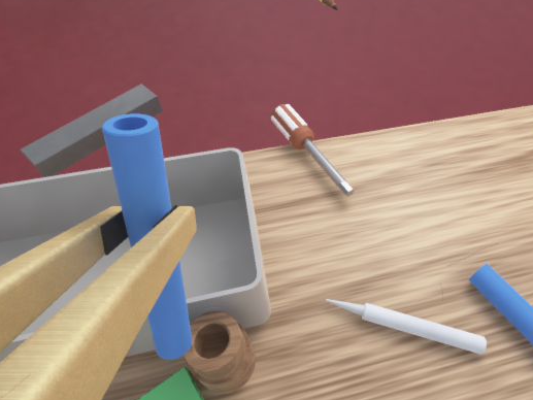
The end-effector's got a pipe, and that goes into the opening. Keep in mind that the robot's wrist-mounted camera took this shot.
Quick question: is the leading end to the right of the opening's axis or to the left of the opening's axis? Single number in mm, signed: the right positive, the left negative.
-16.3

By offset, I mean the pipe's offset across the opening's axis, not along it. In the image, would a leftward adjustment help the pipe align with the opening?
No

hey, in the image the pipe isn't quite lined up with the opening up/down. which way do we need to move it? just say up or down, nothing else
up

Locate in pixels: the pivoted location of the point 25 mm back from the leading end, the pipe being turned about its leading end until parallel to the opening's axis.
(157, 327)

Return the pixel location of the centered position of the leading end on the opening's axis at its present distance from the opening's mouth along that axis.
(209, 337)

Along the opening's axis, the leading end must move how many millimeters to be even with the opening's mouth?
4.2 mm

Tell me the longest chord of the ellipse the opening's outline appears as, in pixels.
38

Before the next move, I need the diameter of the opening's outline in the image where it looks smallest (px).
32

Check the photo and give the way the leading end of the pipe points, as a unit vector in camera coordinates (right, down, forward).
[-0.09, 0.84, 0.54]

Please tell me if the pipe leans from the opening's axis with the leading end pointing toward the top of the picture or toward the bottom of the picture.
down

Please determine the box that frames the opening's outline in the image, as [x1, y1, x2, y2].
[193, 322, 228, 358]

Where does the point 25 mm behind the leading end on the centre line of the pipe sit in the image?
(167, 309)

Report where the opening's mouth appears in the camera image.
(211, 340)

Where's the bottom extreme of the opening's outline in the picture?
(208, 358)

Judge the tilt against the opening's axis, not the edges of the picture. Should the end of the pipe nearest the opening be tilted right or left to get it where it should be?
right

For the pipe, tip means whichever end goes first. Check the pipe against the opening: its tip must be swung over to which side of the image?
Right

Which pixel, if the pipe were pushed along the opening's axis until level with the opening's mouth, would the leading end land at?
(176, 346)
